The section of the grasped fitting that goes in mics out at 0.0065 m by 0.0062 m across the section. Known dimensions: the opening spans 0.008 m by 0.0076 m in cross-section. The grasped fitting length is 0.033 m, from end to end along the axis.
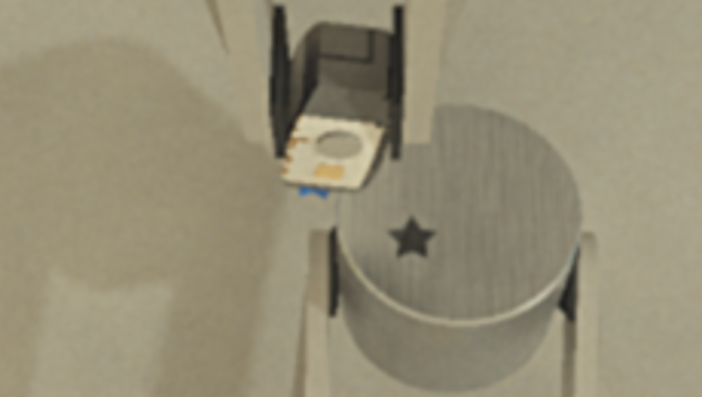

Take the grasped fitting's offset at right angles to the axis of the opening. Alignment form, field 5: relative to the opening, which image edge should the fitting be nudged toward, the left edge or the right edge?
Right edge
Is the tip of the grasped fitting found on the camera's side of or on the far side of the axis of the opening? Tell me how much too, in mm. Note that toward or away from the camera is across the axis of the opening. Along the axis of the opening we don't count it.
Far side, 2.0 mm
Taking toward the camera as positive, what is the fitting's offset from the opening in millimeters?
-2.0 mm
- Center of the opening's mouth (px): (412, 238)
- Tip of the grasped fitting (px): (312, 181)
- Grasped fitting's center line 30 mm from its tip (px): (350, 68)
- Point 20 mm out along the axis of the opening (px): (417, 177)
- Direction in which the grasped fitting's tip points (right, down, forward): [-0.16, 0.39, 0.91]
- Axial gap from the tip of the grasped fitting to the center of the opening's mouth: 15.1 mm
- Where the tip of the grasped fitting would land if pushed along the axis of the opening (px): (316, 227)
